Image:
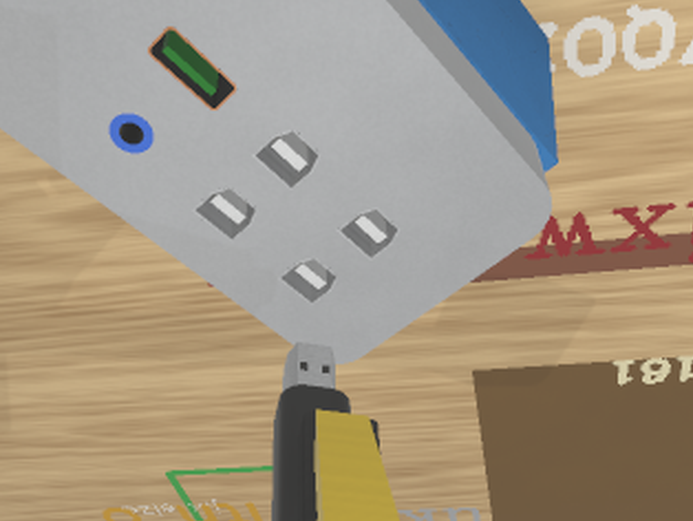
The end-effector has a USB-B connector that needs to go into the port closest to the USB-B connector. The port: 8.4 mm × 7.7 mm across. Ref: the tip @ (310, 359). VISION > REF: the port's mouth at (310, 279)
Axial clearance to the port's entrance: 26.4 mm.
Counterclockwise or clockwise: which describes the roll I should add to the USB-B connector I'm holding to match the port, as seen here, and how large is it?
Clockwise, 34.5°.
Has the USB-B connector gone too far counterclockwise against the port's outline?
Yes
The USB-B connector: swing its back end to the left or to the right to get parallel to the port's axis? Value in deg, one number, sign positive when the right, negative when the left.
-0.5
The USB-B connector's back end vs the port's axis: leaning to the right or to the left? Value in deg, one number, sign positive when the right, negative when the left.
0.5
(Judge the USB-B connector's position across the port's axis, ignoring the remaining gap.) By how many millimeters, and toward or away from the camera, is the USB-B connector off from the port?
4 mm toward the camera.
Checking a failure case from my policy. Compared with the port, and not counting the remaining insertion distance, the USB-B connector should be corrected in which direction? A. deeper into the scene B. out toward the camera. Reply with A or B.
A
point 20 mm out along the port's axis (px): (311, 352)
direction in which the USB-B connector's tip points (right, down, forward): [-0.06, -0.77, 0.63]
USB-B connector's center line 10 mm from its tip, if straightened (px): (310, 402)
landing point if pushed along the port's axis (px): (309, 260)
